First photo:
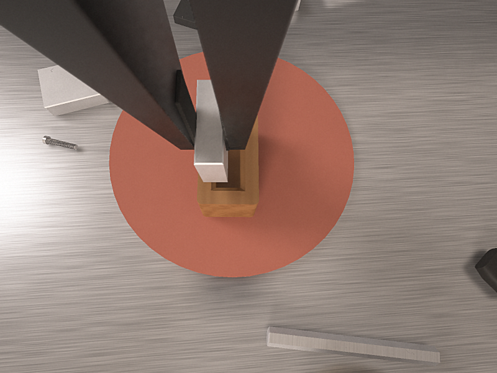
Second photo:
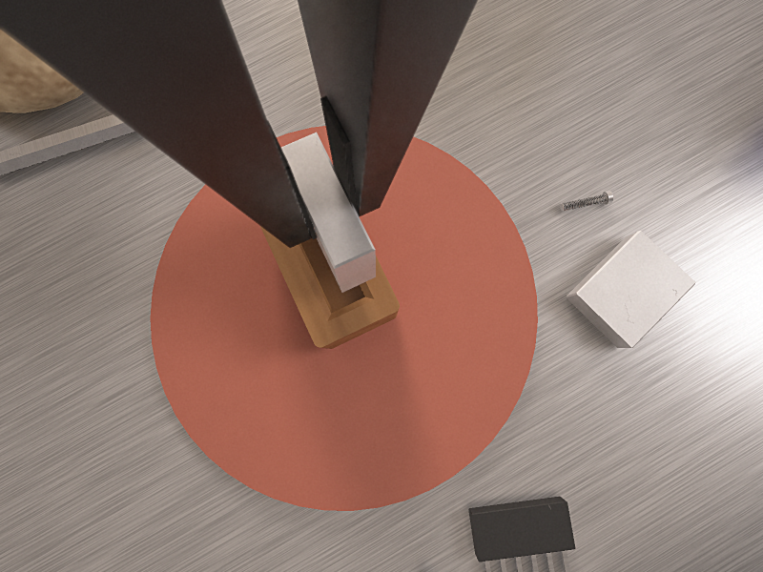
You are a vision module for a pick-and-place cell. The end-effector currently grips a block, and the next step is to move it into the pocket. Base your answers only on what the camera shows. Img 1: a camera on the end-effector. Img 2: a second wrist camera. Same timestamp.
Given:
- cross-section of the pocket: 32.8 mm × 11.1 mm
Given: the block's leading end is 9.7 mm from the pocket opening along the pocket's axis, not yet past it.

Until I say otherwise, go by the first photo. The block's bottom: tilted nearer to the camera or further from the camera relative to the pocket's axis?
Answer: Further
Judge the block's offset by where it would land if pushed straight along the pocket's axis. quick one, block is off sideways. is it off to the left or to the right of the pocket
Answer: to the left
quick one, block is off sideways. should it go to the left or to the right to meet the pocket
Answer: to the right
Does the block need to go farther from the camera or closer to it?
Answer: Farther from the camera, by 1.0 mm.
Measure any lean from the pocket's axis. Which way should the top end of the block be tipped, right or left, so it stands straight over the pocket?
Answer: It should be tipped right.
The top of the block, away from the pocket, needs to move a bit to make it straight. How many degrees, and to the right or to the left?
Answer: 3.0° to the right
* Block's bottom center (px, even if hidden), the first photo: [216, 145]
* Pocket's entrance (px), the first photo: [228, 152]
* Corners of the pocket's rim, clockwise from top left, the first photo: [217, 119], [241, 119], [240, 186], [215, 186]
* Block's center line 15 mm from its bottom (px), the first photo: [212, 132]
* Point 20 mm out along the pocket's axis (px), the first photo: [228, 132]
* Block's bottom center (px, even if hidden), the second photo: [334, 234]
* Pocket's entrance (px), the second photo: [324, 254]
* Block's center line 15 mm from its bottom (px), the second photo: [329, 214]
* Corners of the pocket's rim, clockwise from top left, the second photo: [284, 213], [317, 198], [365, 296], [330, 312]
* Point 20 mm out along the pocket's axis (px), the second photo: [314, 238]
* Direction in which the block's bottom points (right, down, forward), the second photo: [0.00, 0.22, 0.98]
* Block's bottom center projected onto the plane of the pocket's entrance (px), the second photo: [337, 242]
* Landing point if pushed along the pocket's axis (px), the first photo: [217, 154]
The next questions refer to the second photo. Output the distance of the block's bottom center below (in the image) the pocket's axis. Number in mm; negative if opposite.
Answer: -3.5
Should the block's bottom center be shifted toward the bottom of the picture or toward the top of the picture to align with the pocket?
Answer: Down
